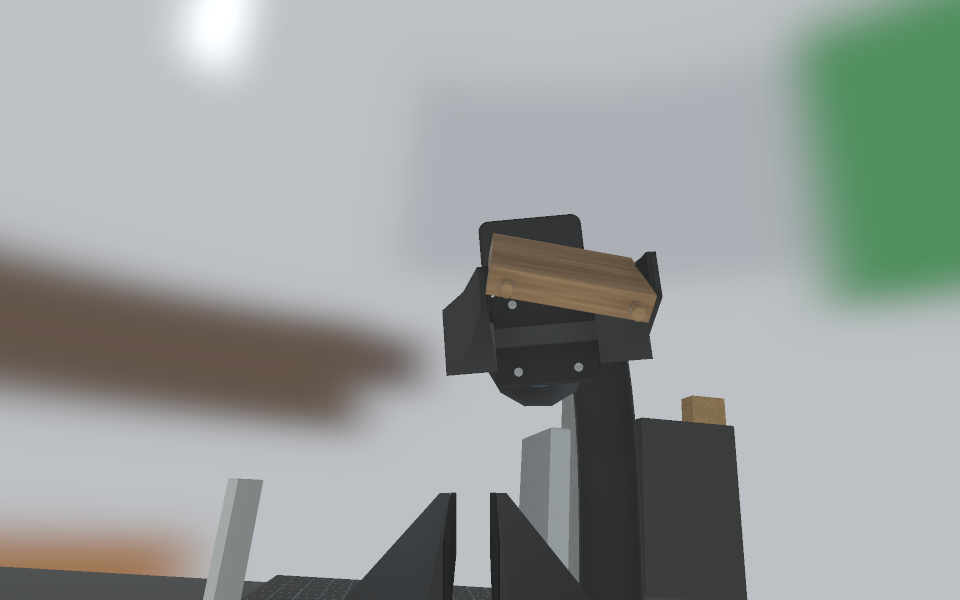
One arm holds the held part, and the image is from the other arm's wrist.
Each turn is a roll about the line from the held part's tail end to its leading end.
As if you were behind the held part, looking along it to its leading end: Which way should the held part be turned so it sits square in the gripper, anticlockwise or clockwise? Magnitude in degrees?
15 degrees clockwise
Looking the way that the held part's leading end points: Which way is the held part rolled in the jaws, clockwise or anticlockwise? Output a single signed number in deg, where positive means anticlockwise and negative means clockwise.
15
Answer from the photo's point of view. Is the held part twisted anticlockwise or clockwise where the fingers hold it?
clockwise
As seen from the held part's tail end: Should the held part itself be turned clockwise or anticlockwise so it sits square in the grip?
clockwise
